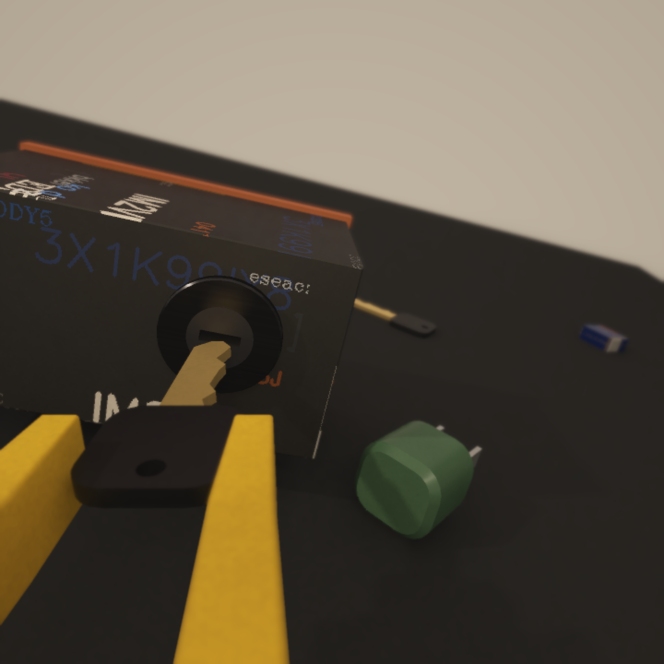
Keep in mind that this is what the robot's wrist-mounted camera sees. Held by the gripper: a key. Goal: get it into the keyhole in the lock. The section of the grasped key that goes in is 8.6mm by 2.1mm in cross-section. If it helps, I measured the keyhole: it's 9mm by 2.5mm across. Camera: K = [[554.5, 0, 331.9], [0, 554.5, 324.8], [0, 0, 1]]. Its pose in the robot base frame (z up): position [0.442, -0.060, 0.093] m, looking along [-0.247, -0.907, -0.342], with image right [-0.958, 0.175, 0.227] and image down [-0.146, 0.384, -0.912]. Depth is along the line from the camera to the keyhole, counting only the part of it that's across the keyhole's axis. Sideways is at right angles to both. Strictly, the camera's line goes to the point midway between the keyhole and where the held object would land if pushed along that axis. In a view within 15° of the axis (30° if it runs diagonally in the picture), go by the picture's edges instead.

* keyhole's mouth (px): (219, 338)
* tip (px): (217, 345)
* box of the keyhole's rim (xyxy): [198, 329, 241, 347]
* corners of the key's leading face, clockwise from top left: (211, 341), (223, 341), (224, 350), (212, 350)
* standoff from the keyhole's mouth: 2.0 mm
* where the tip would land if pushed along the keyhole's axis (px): (219, 342)

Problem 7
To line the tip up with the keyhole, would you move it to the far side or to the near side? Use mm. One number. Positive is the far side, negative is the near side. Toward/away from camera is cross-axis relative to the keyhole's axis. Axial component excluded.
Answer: -0.9

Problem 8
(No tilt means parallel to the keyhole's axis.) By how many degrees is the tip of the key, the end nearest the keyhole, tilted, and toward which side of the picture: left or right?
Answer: 3° to the right

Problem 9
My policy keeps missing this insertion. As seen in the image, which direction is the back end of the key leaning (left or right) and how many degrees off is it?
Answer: Left, 3 degrees

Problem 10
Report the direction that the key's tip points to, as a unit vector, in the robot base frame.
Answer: [-0.18, -0.98, 0.00]

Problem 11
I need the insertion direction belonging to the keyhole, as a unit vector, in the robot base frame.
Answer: [-0.13, -0.99, 0.00]

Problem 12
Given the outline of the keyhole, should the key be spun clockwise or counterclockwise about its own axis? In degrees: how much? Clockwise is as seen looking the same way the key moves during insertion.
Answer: clockwise, 13°

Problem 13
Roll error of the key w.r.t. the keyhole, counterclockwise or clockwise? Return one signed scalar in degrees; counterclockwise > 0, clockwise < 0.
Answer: +13

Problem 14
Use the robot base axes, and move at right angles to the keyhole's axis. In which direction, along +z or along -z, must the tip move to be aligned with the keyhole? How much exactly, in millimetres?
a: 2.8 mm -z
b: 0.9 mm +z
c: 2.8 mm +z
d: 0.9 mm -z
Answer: b
